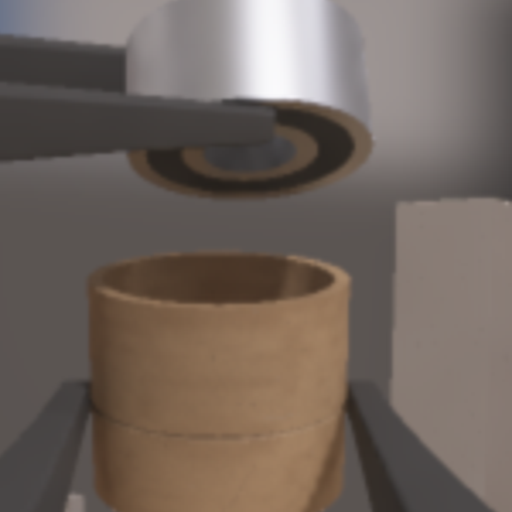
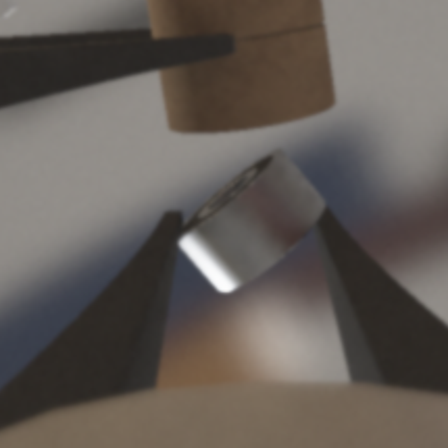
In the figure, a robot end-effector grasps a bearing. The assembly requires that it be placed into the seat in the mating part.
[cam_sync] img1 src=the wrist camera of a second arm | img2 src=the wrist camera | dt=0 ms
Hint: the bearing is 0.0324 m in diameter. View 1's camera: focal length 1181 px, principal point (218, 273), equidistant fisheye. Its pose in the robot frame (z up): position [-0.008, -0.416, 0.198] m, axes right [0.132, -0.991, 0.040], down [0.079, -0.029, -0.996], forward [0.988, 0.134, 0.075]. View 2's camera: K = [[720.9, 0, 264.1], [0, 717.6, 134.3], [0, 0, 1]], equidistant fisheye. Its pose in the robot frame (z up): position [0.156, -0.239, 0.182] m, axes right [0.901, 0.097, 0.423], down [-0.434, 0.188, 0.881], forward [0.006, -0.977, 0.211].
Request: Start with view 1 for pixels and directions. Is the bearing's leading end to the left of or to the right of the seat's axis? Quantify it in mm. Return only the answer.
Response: Right, 4 mm
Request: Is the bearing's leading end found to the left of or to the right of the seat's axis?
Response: Right
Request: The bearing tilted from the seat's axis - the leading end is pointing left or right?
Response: Right
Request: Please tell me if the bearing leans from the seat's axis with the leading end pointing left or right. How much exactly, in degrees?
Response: Right, 2.5 degrees
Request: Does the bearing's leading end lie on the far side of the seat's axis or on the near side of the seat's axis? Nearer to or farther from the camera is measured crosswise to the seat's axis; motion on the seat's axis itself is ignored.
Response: Near side
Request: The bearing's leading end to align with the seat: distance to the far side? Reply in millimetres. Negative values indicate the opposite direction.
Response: 9
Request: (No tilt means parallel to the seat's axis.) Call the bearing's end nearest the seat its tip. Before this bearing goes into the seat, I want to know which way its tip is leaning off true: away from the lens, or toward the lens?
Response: Toward the lens
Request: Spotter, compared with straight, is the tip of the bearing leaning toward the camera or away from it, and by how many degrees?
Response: Toward the camera, 31.0°
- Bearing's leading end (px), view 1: (250, 153)
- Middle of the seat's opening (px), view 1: (218, 276)
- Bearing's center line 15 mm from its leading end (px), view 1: (245, 53)
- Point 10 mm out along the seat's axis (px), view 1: (218, 206)
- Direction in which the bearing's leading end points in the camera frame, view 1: [0.04, 0.95, -0.32]
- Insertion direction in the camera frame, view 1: [0.00, 0.98, 0.21]
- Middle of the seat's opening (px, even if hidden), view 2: (252, 113)
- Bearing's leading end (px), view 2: (227, 193)
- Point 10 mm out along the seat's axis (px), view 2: (258, 157)
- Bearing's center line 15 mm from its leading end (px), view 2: (268, 241)
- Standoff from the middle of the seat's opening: 19 mm
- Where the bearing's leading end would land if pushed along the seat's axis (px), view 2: (214, 115)
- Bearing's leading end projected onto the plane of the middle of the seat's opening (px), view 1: (249, 290)
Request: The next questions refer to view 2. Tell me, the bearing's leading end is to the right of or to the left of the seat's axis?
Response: Left
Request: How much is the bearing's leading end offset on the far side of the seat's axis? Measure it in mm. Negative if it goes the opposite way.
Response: 5
